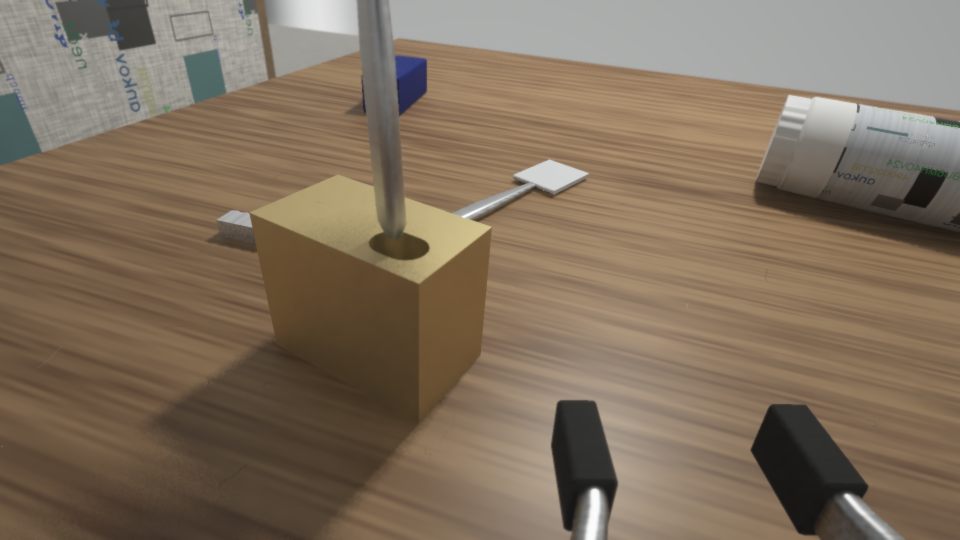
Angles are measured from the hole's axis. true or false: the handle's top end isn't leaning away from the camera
false

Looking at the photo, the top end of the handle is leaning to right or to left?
left

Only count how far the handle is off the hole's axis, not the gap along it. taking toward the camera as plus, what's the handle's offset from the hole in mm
-2.5 mm

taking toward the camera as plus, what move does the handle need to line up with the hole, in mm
+2.5 mm

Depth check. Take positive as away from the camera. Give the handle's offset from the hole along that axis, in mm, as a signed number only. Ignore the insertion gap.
+2.5

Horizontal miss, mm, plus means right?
-1.6 mm

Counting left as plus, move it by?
-1.6 mm

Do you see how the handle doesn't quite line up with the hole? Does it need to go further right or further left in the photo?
It needs to go further right.

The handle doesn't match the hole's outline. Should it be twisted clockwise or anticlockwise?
anticlockwise
